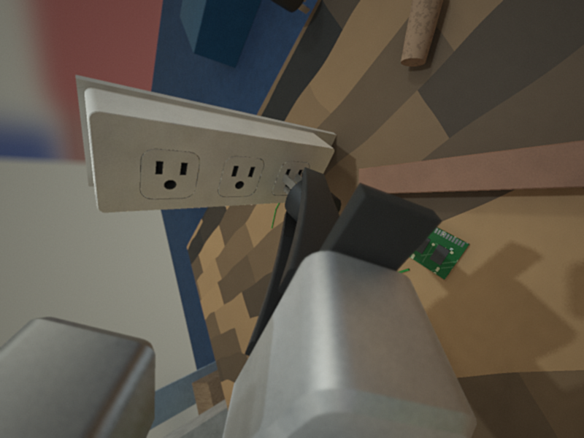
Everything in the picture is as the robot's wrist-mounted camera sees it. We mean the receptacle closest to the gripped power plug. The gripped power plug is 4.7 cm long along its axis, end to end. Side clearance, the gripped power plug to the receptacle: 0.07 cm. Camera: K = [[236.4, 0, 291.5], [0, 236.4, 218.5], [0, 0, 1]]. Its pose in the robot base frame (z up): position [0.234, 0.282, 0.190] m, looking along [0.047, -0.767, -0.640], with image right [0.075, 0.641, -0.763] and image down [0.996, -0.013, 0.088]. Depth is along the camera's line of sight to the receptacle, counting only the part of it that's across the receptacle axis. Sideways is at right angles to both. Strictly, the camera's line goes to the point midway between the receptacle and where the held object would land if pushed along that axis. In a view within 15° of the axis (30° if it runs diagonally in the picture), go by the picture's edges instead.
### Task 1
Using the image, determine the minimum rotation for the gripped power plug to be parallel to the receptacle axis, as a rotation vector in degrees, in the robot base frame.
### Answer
[3, -2, -1]
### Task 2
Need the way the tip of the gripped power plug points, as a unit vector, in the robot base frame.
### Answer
[-0.65, -0.76, 0.06]
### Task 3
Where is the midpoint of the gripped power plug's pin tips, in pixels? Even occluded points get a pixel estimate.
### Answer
[287, 182]
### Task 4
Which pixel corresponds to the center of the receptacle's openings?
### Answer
[291, 179]
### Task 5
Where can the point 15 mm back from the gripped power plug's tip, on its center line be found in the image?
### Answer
[298, 192]
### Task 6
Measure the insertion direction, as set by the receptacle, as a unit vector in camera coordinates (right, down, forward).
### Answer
[-0.53, -0.64, 0.55]
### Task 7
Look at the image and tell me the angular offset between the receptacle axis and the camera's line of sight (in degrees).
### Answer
50°
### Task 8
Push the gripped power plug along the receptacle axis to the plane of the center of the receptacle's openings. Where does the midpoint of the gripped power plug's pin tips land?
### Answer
[287, 181]
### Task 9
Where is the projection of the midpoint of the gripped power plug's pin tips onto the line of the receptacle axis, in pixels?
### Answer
[291, 179]
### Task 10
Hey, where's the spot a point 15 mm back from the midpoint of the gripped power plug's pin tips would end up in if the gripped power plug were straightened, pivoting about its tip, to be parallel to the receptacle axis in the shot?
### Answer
[297, 192]
